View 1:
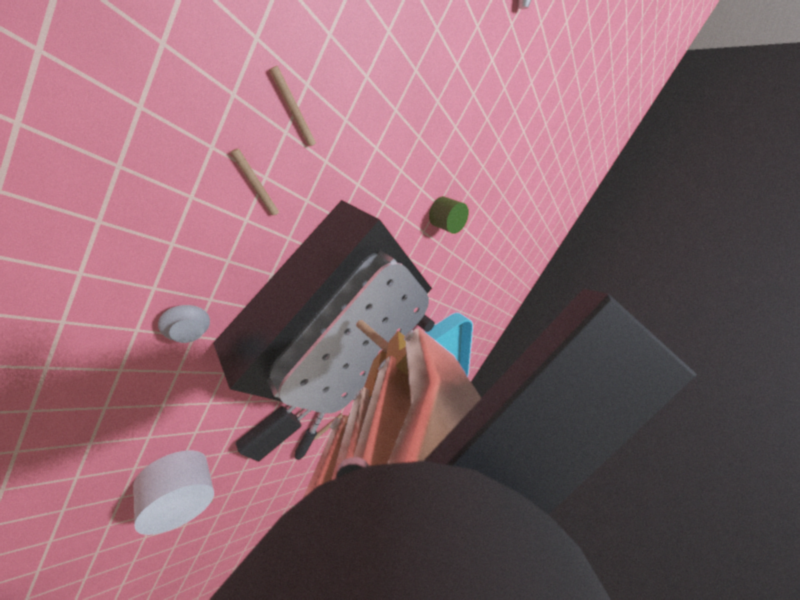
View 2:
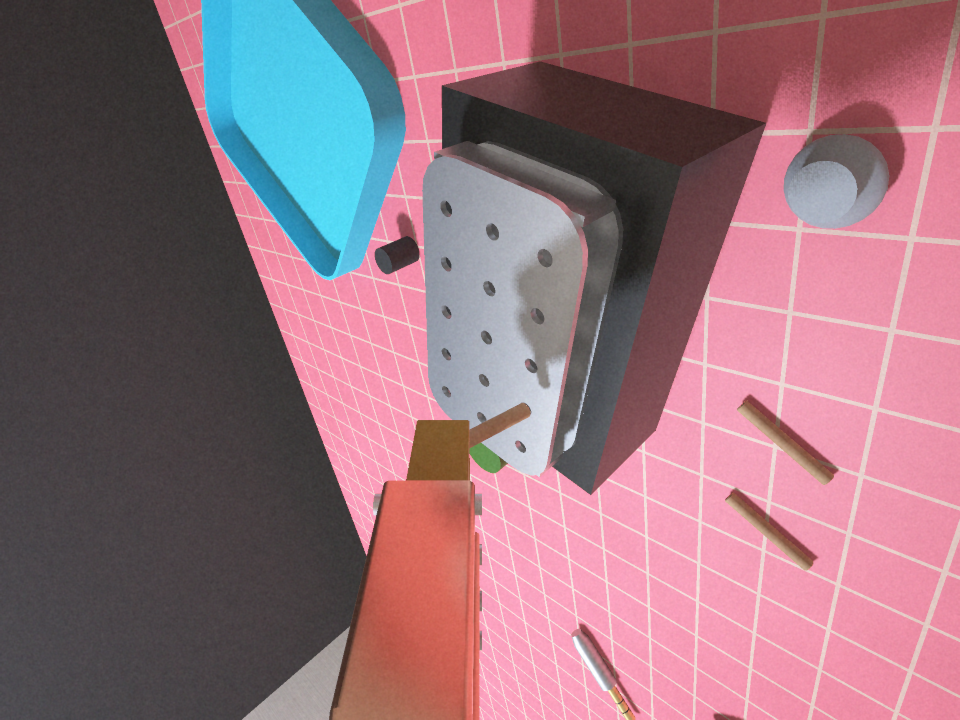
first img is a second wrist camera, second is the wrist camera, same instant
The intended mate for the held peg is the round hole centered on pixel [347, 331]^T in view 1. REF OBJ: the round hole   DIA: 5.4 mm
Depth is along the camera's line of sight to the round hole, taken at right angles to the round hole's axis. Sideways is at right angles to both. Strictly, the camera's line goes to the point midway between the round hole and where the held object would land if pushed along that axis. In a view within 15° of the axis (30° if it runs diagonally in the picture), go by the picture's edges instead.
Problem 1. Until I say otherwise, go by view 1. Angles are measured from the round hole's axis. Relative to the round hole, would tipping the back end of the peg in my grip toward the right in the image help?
No
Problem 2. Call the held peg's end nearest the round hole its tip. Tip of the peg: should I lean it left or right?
Right.
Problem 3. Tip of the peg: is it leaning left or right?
Left.
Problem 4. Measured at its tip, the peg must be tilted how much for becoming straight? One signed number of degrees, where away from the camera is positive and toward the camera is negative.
+11°
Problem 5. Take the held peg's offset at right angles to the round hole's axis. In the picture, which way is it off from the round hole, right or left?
right
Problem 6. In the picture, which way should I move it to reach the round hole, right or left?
left
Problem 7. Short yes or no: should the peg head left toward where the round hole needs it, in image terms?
Yes
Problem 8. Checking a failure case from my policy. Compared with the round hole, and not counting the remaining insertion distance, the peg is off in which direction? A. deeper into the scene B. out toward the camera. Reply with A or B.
B
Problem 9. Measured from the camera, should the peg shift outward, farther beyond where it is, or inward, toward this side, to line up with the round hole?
Outward
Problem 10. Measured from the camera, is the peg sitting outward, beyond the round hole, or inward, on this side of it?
Inward
